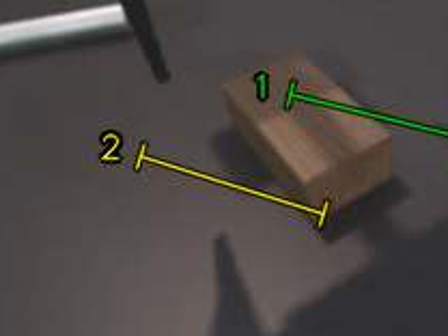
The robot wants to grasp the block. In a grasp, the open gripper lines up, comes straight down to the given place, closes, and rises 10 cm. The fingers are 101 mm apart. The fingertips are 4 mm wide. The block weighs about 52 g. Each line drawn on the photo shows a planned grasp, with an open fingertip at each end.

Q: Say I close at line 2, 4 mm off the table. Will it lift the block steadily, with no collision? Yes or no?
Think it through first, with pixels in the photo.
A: Open fingertips: (140, 156) and (323, 214)
Way in: clear.
The fingers overlap it by 20 mm from their tips.
They only catch its edge, so the first finger pushes it aside.
Answer: No
